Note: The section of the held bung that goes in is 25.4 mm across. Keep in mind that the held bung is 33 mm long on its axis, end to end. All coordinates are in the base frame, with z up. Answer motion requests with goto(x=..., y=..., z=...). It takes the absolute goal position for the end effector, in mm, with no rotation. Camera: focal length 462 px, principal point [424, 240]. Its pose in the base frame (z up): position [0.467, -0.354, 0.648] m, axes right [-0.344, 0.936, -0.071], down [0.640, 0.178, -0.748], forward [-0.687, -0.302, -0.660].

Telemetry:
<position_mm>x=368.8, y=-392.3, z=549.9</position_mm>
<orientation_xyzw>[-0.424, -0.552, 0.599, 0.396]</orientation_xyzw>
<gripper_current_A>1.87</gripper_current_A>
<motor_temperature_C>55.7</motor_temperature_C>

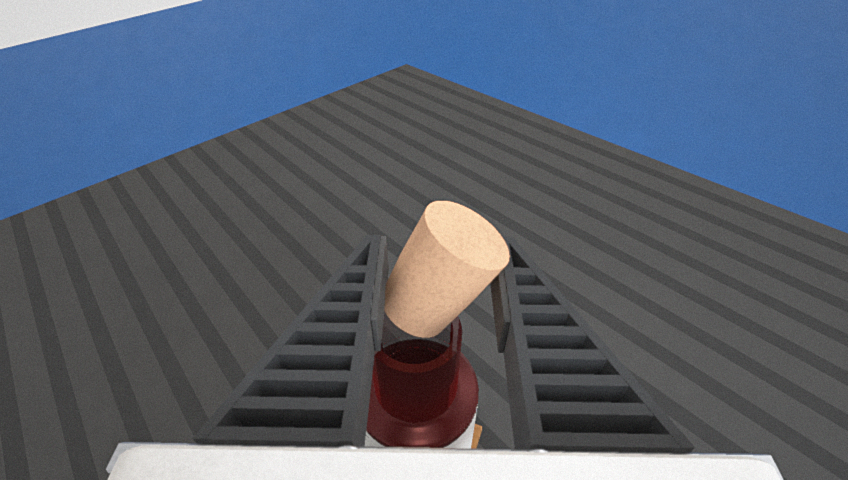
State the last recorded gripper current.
1.87 A

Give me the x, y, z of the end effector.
x=368.8, y=-392.3, z=549.9

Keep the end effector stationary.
goto(x=368.8, y=-392.3, z=549.9)
